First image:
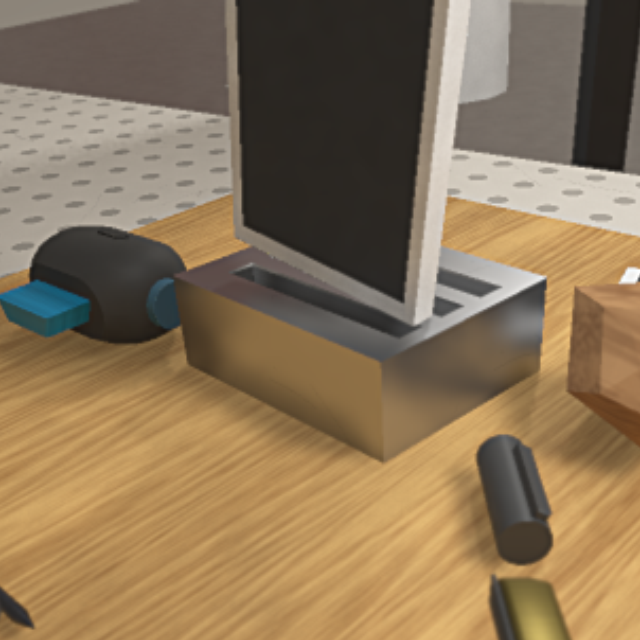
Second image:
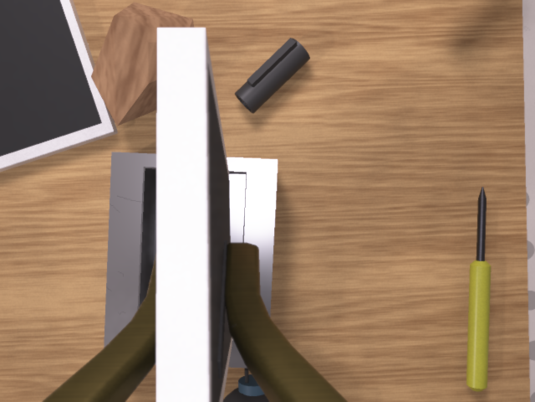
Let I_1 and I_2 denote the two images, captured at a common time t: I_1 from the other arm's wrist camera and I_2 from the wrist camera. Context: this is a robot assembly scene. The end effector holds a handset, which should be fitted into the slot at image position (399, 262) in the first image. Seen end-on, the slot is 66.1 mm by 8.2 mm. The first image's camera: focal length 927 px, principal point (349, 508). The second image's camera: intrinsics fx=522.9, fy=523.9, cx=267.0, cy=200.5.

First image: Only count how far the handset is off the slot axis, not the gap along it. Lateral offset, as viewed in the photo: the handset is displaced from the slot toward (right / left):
Left

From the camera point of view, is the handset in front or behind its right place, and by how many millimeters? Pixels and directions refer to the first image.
In front, 19 mm

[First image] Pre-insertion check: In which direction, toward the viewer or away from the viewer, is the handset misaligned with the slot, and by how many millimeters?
Toward the viewer, 19 mm

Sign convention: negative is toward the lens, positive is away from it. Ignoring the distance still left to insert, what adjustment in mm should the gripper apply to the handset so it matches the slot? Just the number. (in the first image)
19

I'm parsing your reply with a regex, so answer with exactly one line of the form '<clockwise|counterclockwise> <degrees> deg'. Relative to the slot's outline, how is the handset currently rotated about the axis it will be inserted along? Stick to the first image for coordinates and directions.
counterclockwise 4 deg

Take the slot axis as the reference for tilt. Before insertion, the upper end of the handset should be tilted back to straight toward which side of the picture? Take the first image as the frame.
Left

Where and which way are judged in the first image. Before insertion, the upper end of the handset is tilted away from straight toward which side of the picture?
Right

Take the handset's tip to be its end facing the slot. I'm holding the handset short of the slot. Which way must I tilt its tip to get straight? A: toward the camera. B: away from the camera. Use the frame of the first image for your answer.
A
